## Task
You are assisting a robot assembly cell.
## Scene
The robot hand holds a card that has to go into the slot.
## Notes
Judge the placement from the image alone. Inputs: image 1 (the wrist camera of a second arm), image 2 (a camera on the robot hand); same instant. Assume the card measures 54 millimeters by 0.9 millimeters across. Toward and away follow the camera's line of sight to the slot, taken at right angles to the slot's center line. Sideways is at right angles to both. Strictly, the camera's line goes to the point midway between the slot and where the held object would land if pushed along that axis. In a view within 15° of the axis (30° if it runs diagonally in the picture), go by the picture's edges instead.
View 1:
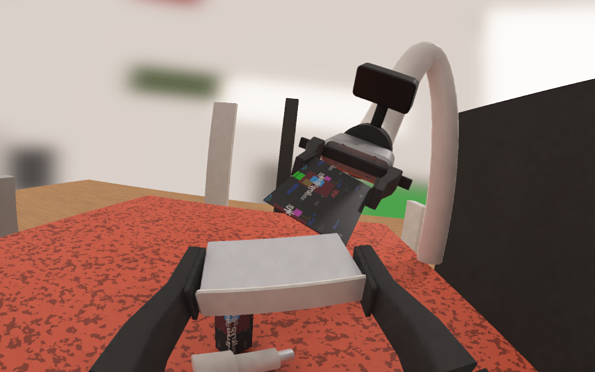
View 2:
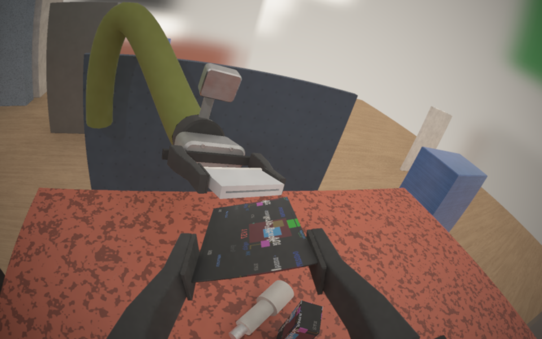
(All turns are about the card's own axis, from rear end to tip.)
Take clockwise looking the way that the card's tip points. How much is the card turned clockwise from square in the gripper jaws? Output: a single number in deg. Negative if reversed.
-8

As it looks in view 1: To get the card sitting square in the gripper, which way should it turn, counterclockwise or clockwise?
counterclockwise

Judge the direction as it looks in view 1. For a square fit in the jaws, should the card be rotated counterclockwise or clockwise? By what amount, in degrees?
counterclockwise, 8°

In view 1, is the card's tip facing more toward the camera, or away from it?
toward
